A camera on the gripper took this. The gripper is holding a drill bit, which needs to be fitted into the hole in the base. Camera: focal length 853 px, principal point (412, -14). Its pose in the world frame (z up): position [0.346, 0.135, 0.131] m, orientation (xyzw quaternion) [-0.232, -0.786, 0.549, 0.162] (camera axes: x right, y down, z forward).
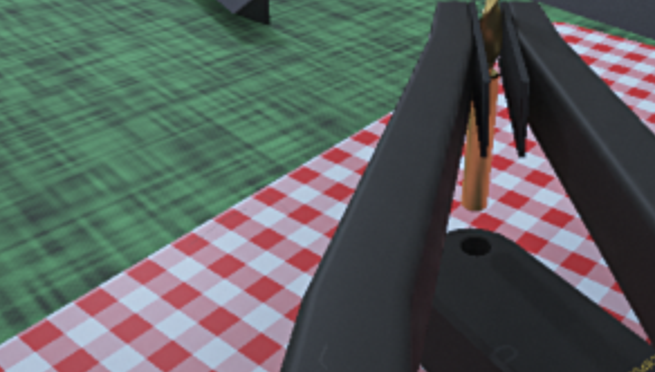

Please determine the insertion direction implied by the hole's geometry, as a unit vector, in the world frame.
[0.00, 0.00, -1.00]
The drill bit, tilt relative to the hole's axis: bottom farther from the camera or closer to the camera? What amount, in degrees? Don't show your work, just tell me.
2 deg closer
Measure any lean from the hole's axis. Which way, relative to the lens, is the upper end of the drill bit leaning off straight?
Away from the lens
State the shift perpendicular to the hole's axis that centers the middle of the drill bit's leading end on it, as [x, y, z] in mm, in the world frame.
[2.1, 3.8, 0.0]
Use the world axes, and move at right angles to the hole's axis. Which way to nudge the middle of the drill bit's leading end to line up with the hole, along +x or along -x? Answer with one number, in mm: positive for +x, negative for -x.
+2.1
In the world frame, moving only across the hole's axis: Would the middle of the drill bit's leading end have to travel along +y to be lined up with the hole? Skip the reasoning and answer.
Yes
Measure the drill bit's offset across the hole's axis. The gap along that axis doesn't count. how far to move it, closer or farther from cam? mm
closer, 4.3 mm
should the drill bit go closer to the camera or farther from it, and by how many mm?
closer to the camera, 4.3 mm
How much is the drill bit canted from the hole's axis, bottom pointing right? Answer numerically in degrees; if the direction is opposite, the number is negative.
-3
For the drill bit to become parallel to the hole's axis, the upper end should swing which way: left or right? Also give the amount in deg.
3 deg left
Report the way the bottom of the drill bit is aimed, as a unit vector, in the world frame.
[0.06, -0.01, -1.00]
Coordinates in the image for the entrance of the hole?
(475, 245)
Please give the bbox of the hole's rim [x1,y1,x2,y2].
[460, 235, 491, 255]
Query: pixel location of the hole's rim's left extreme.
(460, 244)
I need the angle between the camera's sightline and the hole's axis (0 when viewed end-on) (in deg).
53
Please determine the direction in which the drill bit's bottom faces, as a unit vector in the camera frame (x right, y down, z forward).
[-0.05, 0.95, 0.32]
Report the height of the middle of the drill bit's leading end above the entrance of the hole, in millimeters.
6.7
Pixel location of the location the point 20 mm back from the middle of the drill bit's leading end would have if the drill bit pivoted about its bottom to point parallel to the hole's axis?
(476, 122)
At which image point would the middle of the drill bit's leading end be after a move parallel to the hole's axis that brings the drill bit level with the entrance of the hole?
(473, 232)
